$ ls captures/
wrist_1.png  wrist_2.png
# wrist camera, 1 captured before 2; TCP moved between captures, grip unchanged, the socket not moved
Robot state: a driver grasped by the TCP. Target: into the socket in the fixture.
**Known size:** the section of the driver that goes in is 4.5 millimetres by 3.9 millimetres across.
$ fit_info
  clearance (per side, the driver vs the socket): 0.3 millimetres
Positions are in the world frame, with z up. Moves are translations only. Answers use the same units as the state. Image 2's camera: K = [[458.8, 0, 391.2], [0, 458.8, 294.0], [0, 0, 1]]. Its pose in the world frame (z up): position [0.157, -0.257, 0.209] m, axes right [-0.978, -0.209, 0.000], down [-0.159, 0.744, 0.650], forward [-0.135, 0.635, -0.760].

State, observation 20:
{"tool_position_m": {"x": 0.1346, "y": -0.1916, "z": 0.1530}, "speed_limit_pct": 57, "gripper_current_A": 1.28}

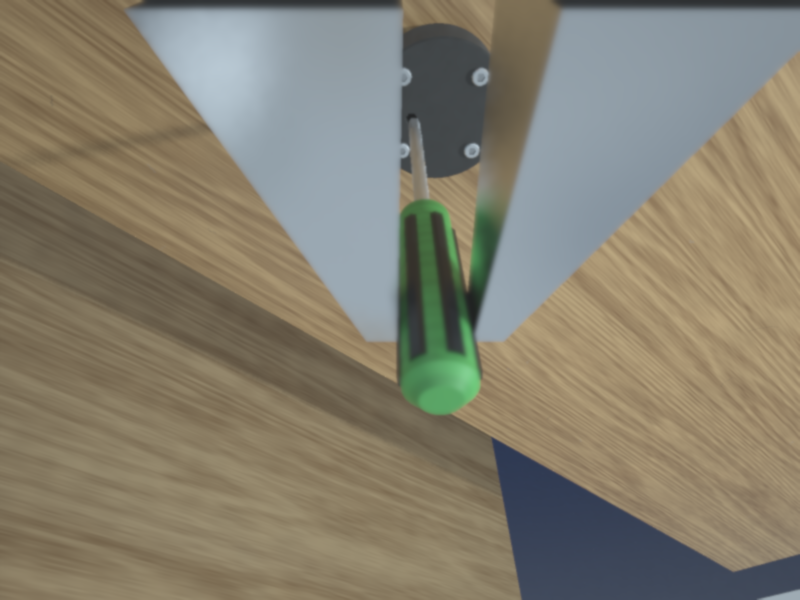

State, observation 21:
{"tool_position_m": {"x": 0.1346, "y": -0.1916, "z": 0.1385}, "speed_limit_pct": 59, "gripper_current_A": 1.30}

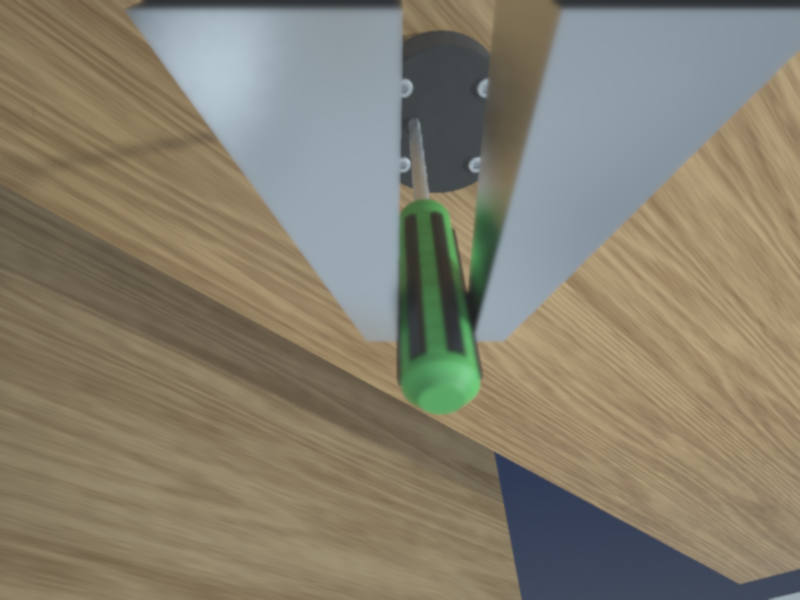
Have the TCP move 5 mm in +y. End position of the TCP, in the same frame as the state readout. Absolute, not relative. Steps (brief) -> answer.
Now at {"x": 0.1346, "y": -0.1916, "z": 0.1385}
Move by {"x": 0.0000, "y": 0.0050, "z": 0.0000}
x: 0.1346 + 0.0000 = 0.1346
y: -0.1916 + 0.0050 = -0.1866
z: 0.1385 + 0.0000 = 0.1385
Answer: {"x": 0.1346, "y": -0.1866, "z": 0.1385}
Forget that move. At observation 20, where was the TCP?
{"x": 0.1346, "y": -0.1916, "z": 0.1530}
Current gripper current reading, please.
1.30 A
